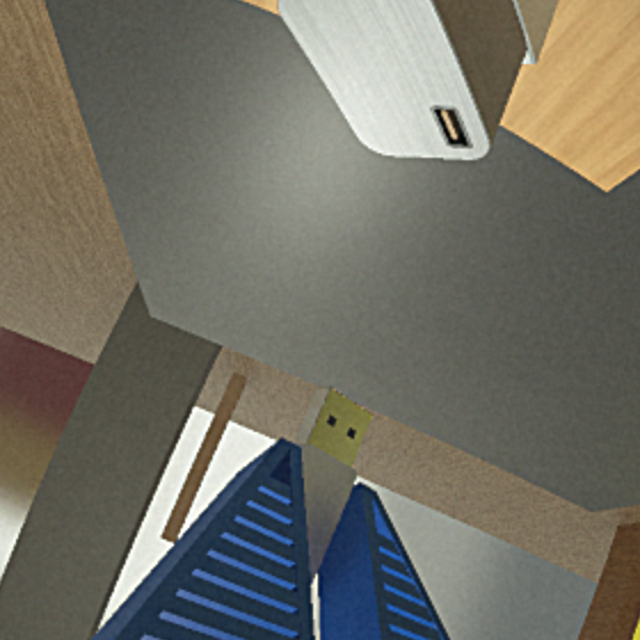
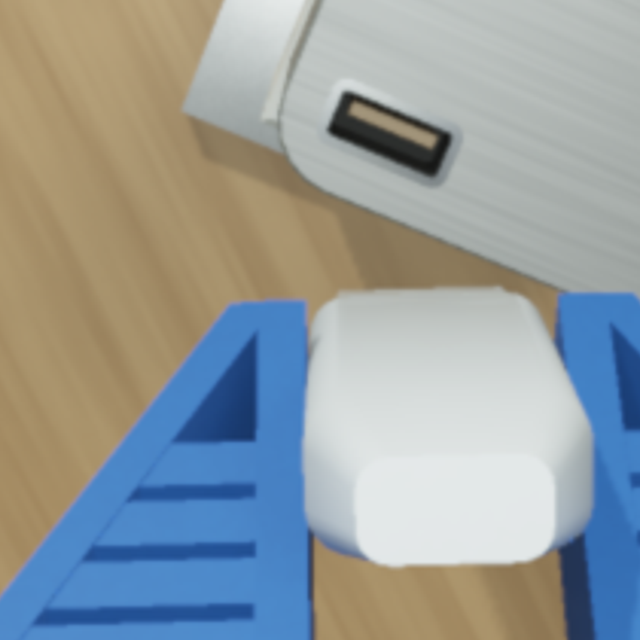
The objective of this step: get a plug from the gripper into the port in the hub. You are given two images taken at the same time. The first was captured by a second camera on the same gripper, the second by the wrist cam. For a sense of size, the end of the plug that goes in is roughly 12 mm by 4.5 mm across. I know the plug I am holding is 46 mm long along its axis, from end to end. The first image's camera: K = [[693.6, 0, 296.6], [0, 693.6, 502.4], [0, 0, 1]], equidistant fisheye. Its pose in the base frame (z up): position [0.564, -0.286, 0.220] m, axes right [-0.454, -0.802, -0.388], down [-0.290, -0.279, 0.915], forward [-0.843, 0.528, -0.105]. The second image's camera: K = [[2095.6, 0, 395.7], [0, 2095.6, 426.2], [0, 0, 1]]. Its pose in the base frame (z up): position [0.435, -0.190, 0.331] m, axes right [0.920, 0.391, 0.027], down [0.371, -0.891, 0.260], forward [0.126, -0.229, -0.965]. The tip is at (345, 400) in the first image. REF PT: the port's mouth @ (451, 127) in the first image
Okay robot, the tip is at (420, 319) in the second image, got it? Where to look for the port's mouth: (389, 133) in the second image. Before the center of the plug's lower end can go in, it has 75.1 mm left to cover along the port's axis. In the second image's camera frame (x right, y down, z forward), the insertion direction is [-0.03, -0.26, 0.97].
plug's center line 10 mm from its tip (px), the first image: (326, 446)
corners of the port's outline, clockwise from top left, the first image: (433, 108), (453, 109), (469, 145), (449, 144)
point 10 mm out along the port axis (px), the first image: (439, 156)
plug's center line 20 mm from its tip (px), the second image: (432, 386)
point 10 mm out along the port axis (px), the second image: (392, 146)
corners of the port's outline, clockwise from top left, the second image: (343, 87), (455, 134), (435, 179), (324, 133)
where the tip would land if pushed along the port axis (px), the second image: (393, 170)
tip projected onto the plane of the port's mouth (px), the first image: (462, 122)
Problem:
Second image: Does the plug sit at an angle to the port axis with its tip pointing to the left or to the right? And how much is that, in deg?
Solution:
0.0°
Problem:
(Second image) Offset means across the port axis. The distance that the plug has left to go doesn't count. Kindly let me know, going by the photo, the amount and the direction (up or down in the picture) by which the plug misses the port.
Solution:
Down, 4 mm
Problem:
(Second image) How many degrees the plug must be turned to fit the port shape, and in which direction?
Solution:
24.2° clockwise
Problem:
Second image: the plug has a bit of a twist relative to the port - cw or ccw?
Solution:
ccw
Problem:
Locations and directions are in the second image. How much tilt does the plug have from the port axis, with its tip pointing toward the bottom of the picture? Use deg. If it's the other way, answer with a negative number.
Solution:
0.0
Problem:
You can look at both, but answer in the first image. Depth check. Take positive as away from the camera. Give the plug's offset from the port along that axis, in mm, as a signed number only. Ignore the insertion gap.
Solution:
-3
